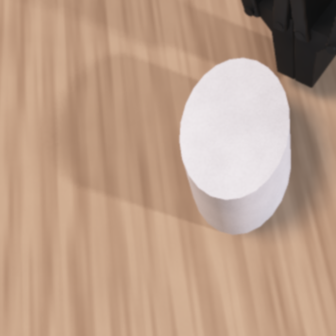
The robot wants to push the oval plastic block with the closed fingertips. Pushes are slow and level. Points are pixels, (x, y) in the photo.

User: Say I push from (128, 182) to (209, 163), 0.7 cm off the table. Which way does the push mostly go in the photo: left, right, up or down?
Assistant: right

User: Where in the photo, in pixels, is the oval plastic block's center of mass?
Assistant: (238, 145)

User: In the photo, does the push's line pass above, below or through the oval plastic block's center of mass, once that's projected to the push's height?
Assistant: Through it

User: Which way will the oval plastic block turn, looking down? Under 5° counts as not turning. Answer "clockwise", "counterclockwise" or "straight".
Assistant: straight
